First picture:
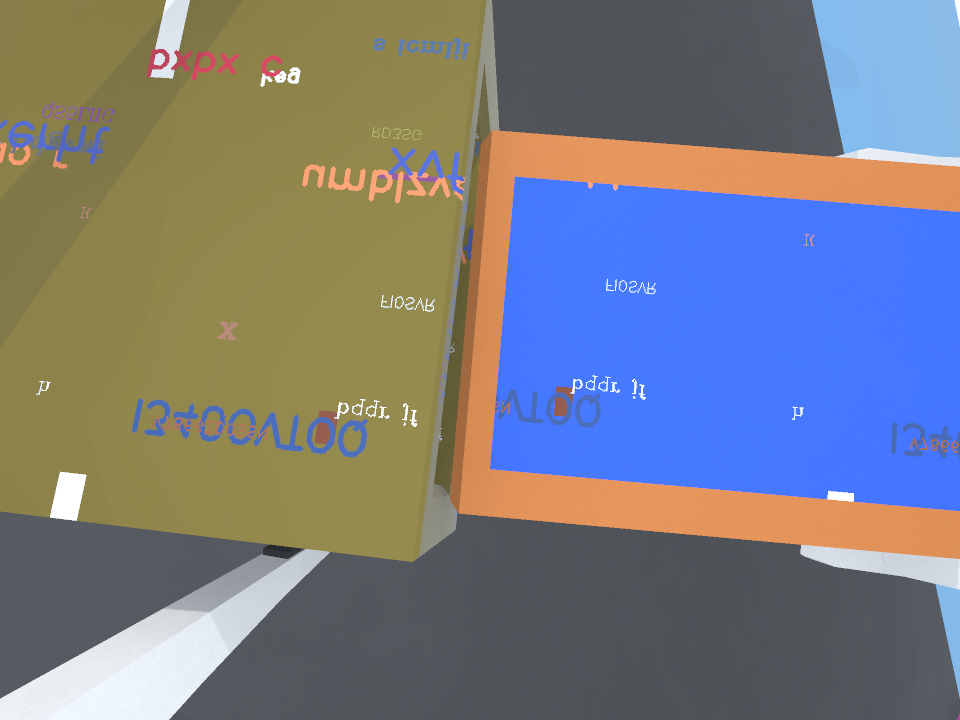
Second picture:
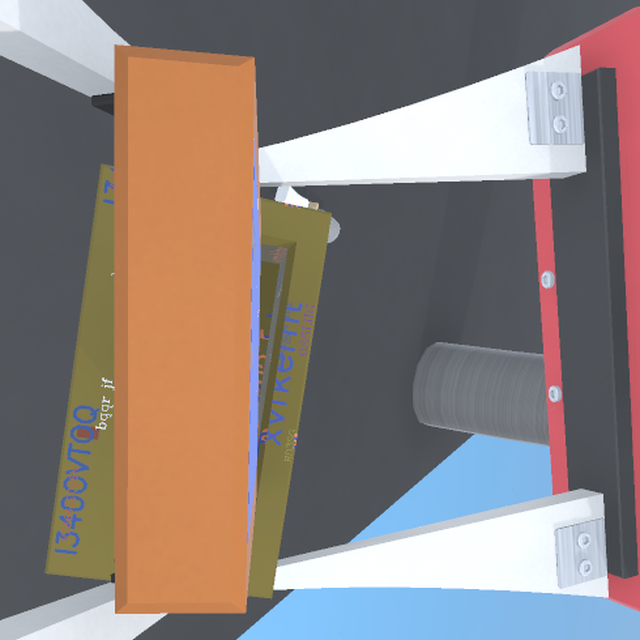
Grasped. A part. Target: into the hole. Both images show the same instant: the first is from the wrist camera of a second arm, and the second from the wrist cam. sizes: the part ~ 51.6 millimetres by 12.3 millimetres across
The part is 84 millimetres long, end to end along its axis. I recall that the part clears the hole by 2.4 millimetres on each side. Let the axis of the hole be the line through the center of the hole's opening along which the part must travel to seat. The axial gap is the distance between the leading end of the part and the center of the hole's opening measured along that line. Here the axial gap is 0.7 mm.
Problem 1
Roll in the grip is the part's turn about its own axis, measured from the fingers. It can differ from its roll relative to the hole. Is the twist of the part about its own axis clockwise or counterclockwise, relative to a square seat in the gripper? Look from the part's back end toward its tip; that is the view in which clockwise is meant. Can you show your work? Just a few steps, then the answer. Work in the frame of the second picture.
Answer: Across its tip, its midline runs from (224, 487) to (227, 228)
Square in the fingers, that would run from (229, 487) to (222, 228)
So it's rolled about 2° clockwise
Answer: clockwise
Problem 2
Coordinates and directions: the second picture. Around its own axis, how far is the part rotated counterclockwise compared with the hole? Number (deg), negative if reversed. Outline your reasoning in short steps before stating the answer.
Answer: Across its tip, its midline runs from (224, 487) to (227, 228)
Matched to the hole, that would run from (207, 485) to (245, 230)
So it's rolled about 8° counterclockwise
Answer: 8
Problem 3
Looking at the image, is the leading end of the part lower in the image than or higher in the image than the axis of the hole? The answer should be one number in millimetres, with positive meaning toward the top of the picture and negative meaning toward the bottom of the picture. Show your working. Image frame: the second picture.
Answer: Tip at (226, 359), hole at (221, 386)
Gap along the axis ≈ 0.7 mm
Pushed straight in, it lands at (226, 360)
Its miss has a component of 26.3 px toward the top of the picture
Scale that way ≈ 5.27 px/mm
Offset = 26.3 / 5.27 = 5.0 mm
Answer: 5.0
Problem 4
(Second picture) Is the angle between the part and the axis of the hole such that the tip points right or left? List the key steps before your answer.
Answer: Tip at (226, 359)
50 mm back along its center line: (207, 352)
If it were straight, that would be at (230, 348)
The difference has a component of 22.5 px left
At about 7.76 px/mm, that's 22.5 / 7.76 = 2.9 mm
Its back end leans asin(2.9 / 50) = 3° that way, so its tip points right
Answer: right
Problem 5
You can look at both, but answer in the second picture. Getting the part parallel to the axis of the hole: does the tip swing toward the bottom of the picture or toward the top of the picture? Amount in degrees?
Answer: 1° down
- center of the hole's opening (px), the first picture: (466, 288)
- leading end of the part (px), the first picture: (466, 323)
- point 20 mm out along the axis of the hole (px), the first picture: (605, 301)
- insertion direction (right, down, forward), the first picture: [-0.99, -0.10, 0.08]
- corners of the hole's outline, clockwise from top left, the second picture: (197, 228), (288, 247), (244, 536), (154, 525)
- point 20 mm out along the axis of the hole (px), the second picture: (221, 386)
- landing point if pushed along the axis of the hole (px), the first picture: (462, 322)
